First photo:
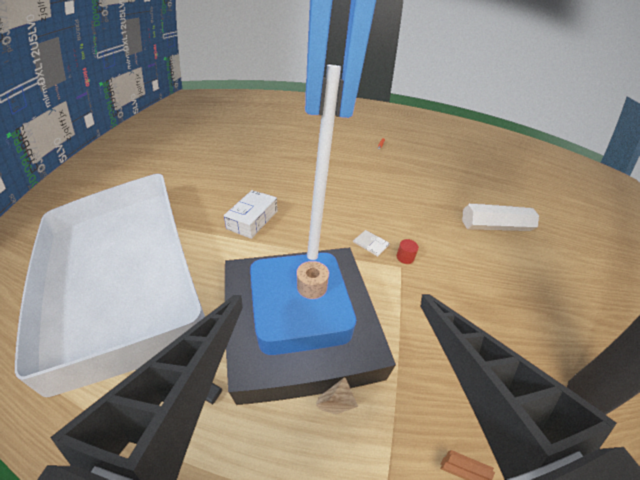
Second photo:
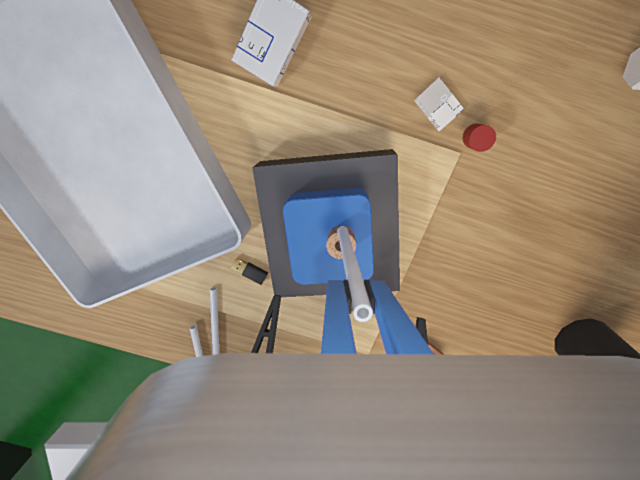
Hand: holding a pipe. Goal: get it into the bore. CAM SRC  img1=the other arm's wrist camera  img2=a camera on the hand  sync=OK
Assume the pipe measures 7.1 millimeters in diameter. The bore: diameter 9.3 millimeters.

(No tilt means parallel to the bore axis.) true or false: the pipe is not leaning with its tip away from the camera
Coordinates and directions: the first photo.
true

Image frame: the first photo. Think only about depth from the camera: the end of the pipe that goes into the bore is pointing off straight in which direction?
Toward the camera

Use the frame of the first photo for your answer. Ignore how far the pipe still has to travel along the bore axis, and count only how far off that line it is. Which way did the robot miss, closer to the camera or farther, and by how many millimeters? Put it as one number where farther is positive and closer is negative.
+12.8 mm

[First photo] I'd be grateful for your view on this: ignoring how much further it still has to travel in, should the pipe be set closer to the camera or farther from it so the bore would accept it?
closer

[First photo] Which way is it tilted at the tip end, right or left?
left
